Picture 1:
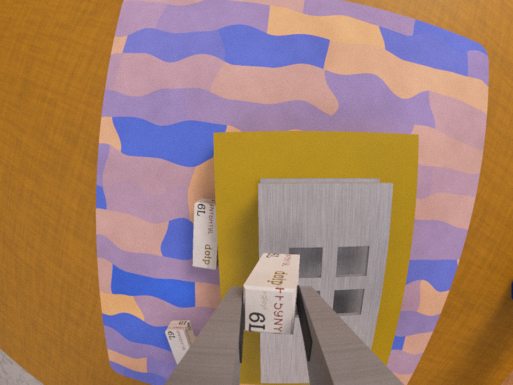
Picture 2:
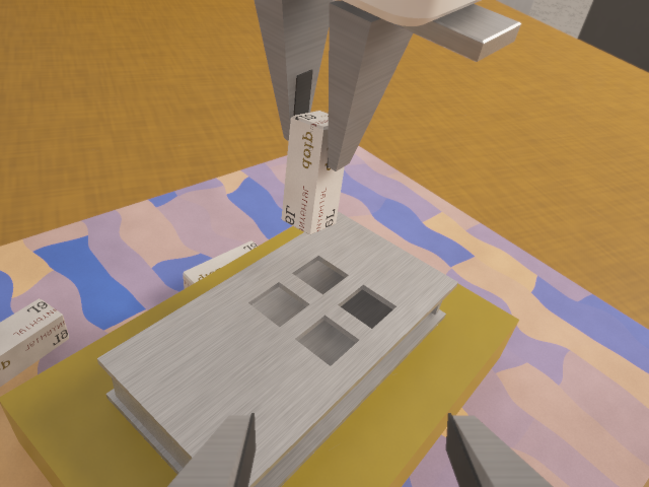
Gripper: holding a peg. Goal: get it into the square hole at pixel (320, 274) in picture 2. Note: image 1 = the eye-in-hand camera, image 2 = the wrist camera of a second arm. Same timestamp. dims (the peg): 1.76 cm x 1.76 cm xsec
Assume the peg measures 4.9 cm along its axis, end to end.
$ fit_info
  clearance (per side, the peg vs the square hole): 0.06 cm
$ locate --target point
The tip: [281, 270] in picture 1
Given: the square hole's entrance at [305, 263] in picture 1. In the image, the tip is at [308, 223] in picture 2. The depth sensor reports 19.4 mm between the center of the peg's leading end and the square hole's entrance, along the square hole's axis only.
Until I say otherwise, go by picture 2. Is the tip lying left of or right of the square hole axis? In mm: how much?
left, 8.7 mm
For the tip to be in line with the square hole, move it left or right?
right
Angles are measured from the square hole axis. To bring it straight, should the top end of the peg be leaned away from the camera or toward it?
Lean it 9 degrees toward the camera.
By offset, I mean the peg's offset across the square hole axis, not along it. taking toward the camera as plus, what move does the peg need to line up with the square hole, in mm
+11.8 mm
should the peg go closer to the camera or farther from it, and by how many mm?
closer to the camera, 11.8 mm
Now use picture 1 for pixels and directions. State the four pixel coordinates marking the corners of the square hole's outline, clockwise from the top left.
[289, 247], [322, 247], [321, 277], [288, 278]
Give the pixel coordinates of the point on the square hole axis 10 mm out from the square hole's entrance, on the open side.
[307, 270]
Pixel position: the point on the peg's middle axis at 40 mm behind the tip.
[271, 302]
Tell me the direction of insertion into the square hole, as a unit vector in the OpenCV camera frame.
[0.07, -0.16, 0.98]
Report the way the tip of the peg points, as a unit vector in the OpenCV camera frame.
[0.17, -0.03, 0.99]
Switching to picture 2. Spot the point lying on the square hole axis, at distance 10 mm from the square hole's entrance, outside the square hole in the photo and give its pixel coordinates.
[323, 257]
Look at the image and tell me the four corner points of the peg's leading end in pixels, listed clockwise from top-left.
[284, 221], [307, 212], [332, 224], [309, 235]
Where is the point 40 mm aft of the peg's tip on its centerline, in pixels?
[318, 138]
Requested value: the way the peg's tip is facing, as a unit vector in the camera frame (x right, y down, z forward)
[-0.12, 0.86, 0.49]
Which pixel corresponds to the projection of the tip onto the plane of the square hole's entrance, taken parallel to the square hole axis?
[304, 255]
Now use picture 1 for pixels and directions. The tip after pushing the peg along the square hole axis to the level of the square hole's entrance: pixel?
[280, 256]
